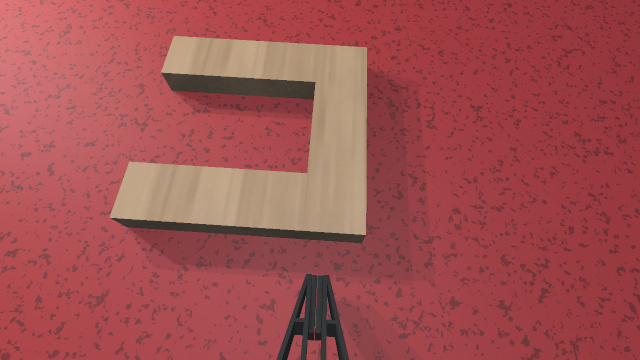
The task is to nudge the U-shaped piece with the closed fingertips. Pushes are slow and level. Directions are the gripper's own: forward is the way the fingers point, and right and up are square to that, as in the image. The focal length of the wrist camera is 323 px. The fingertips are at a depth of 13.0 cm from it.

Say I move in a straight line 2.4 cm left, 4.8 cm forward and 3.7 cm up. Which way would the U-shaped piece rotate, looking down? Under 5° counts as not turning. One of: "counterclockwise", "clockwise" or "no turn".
no turn

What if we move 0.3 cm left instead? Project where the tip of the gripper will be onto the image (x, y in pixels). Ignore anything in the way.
(309, 278)

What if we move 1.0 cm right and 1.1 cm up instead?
(344, 259)

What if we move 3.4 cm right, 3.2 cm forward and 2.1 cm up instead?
(394, 197)

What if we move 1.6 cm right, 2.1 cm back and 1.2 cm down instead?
(359, 347)
